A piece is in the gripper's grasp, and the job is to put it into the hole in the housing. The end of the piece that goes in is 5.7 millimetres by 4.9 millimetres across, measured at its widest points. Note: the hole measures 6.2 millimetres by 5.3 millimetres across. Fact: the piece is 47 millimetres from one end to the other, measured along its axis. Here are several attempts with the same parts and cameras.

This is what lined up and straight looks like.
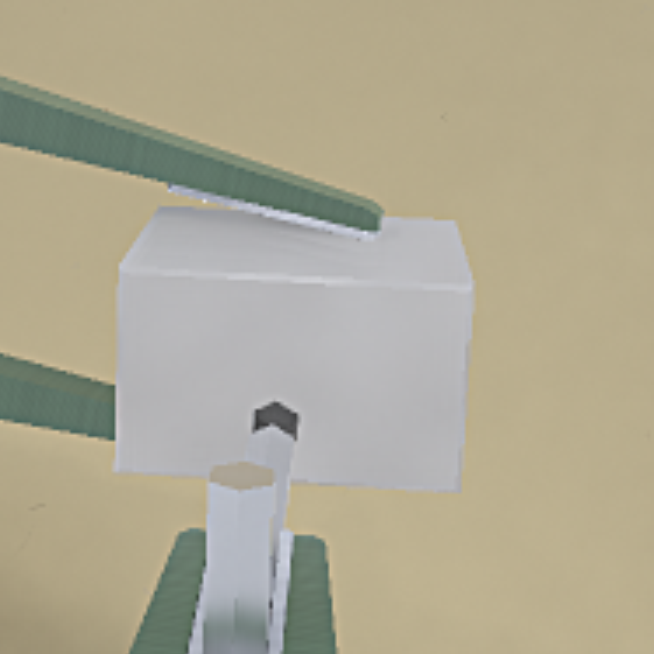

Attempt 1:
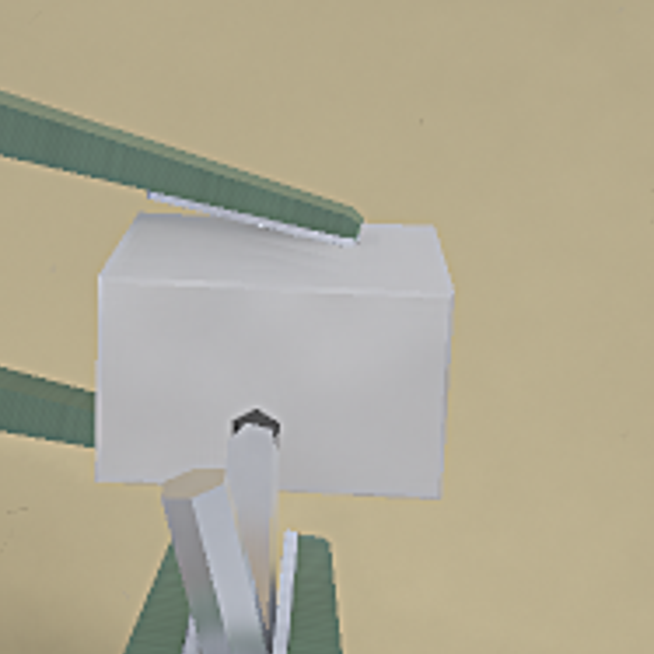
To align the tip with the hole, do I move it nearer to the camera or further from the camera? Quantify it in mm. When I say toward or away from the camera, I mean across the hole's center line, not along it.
further, 1.2 mm
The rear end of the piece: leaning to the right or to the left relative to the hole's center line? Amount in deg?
right, 2 degrees
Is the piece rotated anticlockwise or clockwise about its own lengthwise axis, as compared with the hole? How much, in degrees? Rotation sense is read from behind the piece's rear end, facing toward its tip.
anticlockwise, 15 degrees
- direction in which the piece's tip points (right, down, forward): [0.00, -0.18, 0.98]

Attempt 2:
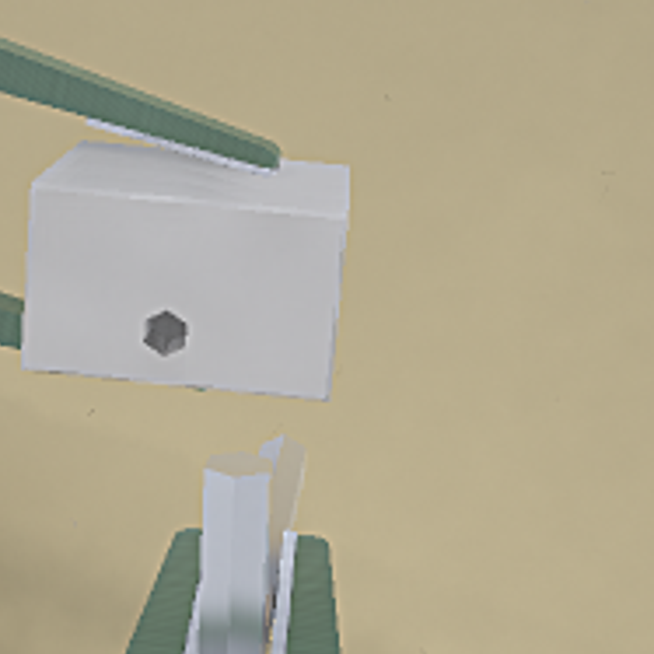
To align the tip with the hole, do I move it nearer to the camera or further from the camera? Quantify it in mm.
nearer, 1.4 mm
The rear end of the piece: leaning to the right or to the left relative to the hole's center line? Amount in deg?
left, 3 degrees
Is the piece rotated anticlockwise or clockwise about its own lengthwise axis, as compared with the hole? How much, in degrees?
anticlockwise, 3 degrees
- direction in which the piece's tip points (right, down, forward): [0.09, -0.13, 0.99]

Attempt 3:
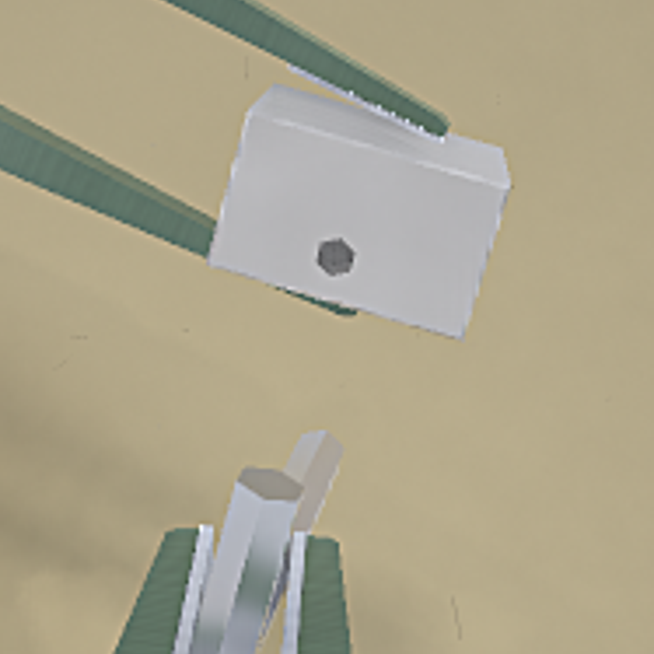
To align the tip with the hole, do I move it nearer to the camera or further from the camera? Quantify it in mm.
nearer, 6.6 mm
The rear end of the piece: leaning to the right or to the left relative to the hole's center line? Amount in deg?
left, 5 degrees
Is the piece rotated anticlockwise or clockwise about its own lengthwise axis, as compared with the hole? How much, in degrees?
0 degrees
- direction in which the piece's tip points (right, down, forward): [0.20, -0.17, 0.97]

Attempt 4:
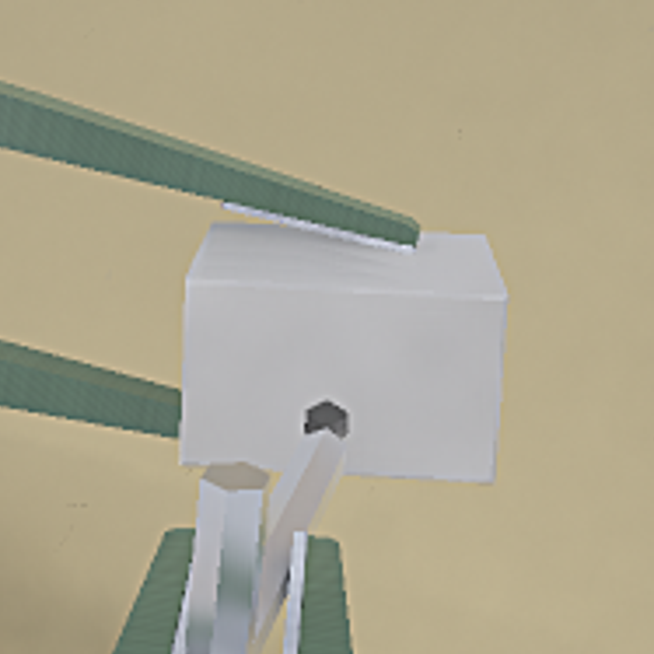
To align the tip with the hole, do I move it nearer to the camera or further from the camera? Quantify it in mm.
further, 5.2 mm
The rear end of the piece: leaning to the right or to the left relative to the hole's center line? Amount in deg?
left, 9 degrees
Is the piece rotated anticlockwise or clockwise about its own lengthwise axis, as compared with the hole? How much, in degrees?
clockwise, 4 degrees
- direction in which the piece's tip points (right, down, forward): [0.22, -0.17, 0.96]

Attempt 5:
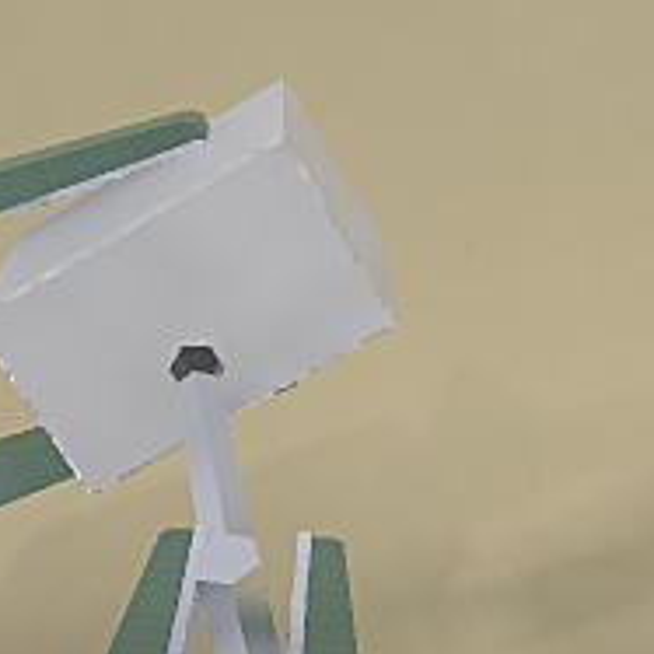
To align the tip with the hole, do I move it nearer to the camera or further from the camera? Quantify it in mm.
nearer, 1.5 mm
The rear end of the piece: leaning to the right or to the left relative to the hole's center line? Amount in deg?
right, 11 degrees
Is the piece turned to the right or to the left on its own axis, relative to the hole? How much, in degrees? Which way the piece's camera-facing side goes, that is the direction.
right, 21 degrees
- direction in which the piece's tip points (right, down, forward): [-0.17, -0.41, 0.89]

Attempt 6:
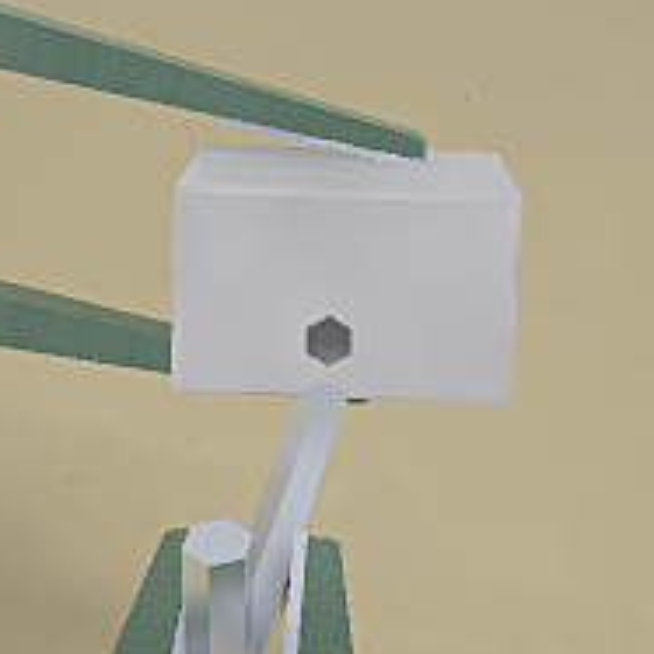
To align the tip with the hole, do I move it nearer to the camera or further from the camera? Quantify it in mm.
nearer, 3.1 mm
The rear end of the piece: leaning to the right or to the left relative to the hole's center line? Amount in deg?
left, 8 degrees
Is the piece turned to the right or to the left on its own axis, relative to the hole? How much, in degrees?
right, 1 degree
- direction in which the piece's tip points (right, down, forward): [0.21, -0.38, 0.90]

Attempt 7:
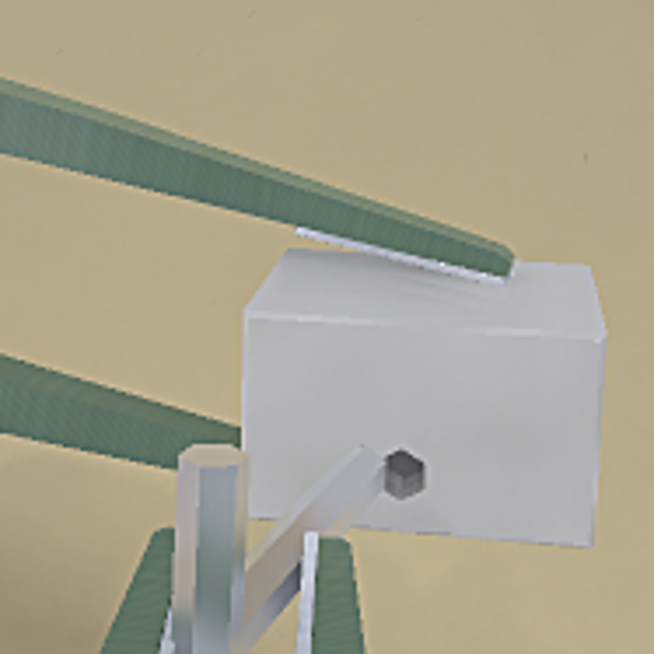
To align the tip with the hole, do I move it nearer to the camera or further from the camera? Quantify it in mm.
further, 1.7 mm
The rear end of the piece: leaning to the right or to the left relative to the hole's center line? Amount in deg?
left, 11 degrees
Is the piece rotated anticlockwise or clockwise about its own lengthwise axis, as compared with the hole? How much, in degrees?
clockwise, 1 degree
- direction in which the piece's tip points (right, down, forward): [0.33, -0.10, 0.94]
